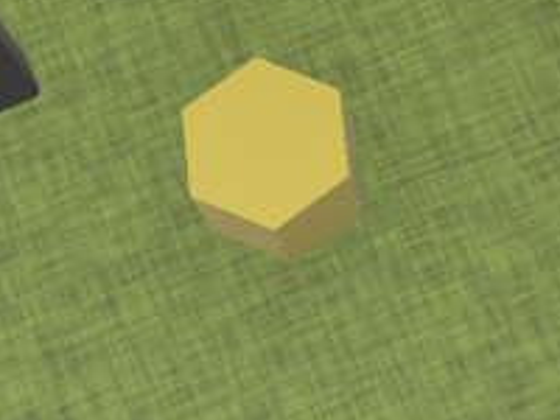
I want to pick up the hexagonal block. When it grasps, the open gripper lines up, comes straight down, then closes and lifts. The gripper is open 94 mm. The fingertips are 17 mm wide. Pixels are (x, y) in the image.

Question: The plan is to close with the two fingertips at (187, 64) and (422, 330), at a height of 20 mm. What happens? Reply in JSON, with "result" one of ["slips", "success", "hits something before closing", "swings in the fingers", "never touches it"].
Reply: {"result": "success"}
